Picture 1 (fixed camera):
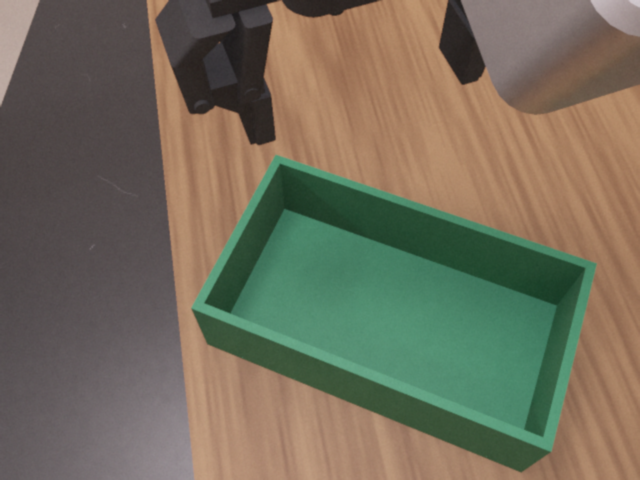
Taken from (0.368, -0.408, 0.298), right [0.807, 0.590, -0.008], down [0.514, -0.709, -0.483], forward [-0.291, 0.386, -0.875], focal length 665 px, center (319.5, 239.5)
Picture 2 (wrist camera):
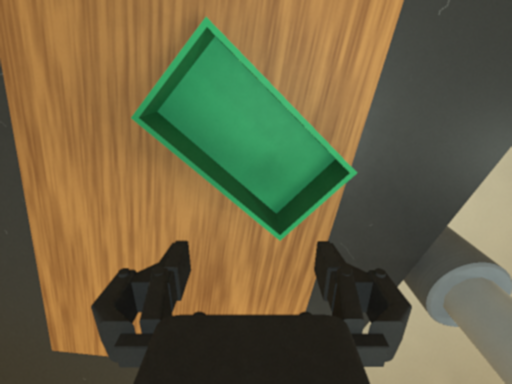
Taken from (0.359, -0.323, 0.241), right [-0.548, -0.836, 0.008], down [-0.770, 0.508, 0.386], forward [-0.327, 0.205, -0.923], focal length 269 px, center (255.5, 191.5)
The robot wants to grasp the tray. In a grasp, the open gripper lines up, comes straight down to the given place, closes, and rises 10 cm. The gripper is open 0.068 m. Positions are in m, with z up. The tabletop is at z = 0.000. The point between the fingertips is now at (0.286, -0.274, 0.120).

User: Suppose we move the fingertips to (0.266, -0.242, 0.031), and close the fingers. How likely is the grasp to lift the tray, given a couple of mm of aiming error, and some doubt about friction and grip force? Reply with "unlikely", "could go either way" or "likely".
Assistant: unlikely

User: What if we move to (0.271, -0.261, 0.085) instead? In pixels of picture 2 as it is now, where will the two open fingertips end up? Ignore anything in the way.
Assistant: (200, 248) and (298, 249)

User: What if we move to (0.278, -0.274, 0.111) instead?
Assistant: (201, 256) and (318, 256)
